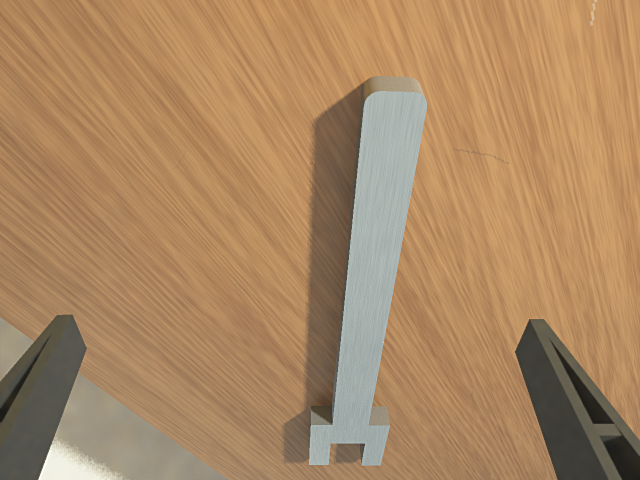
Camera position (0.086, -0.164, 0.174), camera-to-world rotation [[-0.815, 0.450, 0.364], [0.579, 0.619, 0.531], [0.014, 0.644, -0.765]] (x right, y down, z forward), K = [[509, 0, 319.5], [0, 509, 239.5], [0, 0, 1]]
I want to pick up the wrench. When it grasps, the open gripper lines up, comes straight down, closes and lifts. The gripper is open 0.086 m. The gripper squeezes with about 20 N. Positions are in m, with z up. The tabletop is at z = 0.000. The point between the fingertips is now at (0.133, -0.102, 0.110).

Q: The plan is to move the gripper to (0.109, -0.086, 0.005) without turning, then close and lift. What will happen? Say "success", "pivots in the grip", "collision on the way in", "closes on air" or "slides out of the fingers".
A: pivots in the grip

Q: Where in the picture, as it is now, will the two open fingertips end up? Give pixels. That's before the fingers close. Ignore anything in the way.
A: (267, 95) and (510, 101)
